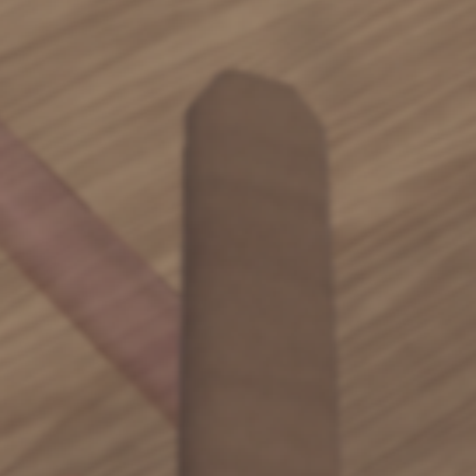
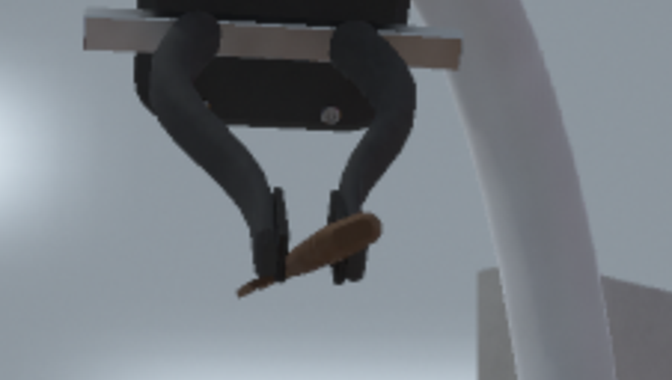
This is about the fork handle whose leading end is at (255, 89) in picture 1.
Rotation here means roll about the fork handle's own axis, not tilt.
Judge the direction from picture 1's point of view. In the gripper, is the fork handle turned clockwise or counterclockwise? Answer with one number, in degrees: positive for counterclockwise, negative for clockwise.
-23.5

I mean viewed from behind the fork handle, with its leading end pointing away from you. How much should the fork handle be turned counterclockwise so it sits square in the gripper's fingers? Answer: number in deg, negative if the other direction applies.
+23.5

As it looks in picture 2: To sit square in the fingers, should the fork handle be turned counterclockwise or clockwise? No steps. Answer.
Clockwise

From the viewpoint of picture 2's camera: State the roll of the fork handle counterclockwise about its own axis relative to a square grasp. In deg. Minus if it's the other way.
+23.5
